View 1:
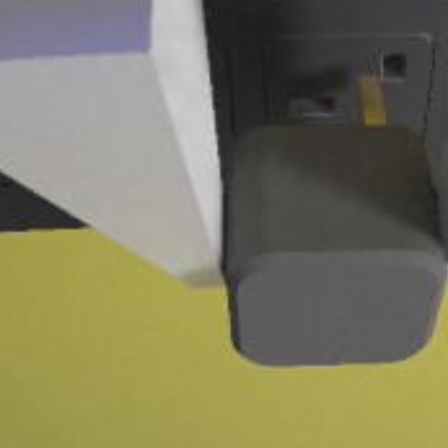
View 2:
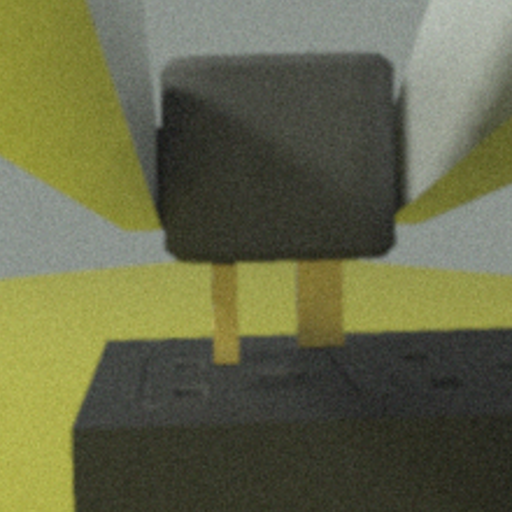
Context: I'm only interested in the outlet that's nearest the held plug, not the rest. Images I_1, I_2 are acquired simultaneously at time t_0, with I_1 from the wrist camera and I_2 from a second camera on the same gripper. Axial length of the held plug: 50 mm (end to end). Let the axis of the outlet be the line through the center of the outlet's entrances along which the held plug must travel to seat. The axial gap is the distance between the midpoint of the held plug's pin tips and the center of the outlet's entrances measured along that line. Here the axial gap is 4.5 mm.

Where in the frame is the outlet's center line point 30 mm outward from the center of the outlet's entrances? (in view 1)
(359, 211)

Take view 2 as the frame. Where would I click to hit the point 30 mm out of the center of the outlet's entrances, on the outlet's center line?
(239, 206)

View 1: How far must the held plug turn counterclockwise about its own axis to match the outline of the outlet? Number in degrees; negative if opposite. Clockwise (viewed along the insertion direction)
+1

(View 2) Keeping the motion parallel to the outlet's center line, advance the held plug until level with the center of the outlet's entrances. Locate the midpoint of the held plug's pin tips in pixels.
(278, 373)

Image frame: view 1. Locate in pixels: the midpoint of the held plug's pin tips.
(319, 122)

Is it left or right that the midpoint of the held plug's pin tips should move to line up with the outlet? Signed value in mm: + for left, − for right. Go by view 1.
-6

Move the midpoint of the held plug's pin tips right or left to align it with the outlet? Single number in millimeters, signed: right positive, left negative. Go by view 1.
+6

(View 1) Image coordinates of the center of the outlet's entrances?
(347, 106)

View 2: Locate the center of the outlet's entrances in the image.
(243, 374)

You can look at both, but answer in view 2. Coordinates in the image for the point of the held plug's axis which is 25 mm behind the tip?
(275, 208)

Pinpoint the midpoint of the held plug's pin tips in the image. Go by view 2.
(278, 348)

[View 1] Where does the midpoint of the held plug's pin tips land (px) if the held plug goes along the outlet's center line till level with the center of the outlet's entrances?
(318, 108)

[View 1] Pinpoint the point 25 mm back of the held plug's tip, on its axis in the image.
(327, 212)
